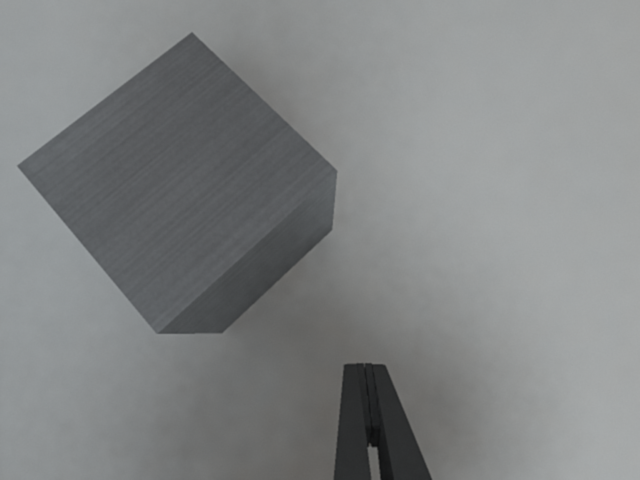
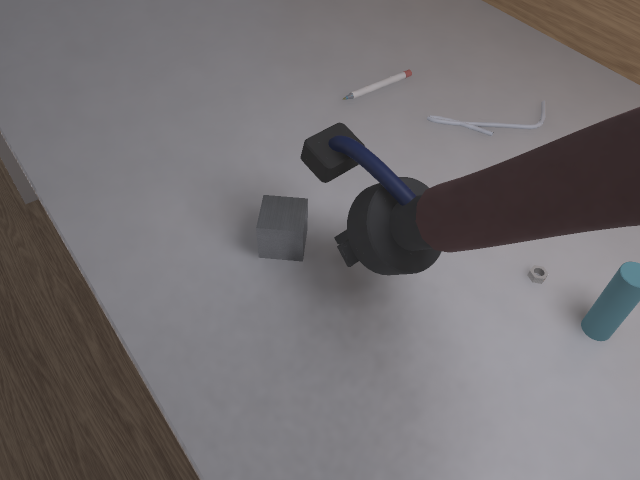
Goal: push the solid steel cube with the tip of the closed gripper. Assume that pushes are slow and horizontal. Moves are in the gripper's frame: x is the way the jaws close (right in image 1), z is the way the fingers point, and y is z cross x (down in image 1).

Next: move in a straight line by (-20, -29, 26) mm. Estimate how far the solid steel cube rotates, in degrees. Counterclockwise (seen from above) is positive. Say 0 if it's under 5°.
15

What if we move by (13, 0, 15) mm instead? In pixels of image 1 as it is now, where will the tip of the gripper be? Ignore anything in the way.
(403, 331)

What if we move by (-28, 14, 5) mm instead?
(260, 391)

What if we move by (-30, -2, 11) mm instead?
(249, 336)
